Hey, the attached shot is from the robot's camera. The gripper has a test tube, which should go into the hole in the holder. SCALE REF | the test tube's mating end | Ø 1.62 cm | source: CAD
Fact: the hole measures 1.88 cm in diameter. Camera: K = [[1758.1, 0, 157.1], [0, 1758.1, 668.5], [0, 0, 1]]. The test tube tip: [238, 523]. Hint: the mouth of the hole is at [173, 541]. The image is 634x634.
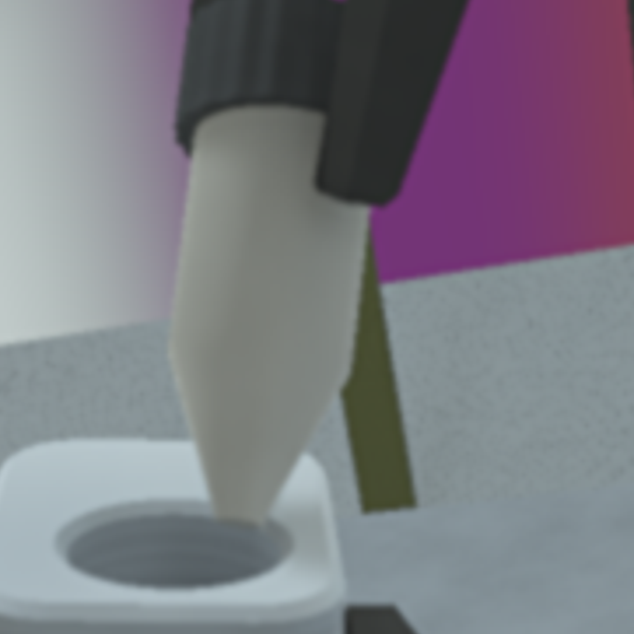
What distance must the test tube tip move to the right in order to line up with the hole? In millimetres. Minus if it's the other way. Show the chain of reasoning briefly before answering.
Tip at [238, 523], hole at [173, 541]
Gap along the axis ≈ 1.3 mm
Pushed straight in, it lands at [238, 536]
Its miss has a component of 64.2 px to the right
Scale that way ≈ 11.47 px/mm
Offset = 64.2 / 11.47 = 5.6 mm
Answer: -5.6
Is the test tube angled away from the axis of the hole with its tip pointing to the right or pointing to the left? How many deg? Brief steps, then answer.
Tip at [238, 523]
30 mm back along its center line: [279, 193]
If it were straight, that would be at [246, 171]
The difference has a component of 39.0 px to the right
At about 11.88 px/mm, that's 39.0 / 11.88 = 3.3 mm
Its tail end leans asin(3.3 / 30) = 6° that way, so its tip points to the left
Answer: Left, 6°
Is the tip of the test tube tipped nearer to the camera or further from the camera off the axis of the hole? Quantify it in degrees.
Nearer, 33°
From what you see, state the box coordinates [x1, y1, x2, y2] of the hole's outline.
[66, 503, 281, 584]
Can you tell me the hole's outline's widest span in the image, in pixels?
215 px
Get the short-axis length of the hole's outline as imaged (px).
81 px
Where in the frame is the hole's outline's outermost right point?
[281, 542]
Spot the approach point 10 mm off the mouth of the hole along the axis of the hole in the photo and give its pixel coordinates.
[174, 431]
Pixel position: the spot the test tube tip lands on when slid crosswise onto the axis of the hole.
[173, 528]
